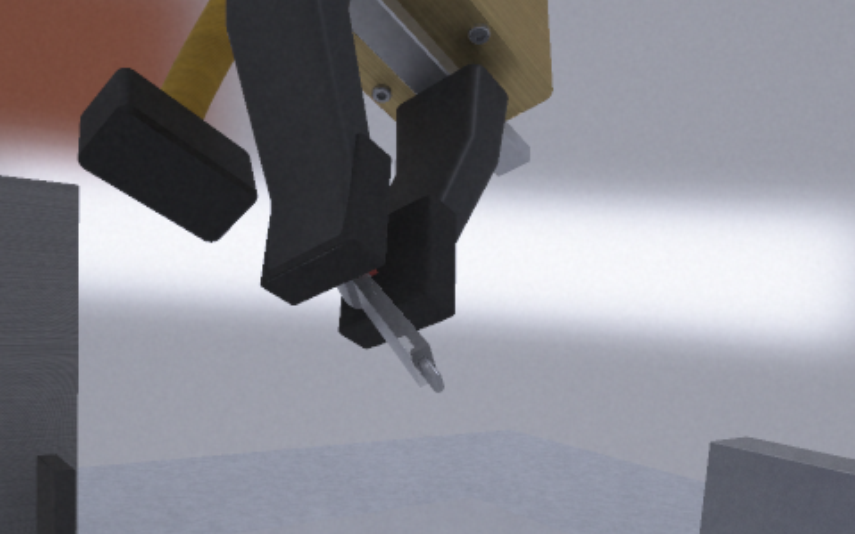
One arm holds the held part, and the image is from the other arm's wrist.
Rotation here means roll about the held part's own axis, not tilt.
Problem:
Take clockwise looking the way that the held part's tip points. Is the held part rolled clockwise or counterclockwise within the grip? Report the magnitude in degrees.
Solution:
30° counterclockwise
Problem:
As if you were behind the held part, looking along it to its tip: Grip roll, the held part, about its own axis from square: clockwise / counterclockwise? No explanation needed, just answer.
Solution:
counterclockwise
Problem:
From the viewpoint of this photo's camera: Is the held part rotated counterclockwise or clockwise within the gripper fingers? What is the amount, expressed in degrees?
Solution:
30° clockwise
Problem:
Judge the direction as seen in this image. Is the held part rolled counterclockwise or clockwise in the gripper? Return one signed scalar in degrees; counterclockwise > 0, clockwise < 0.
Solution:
-30
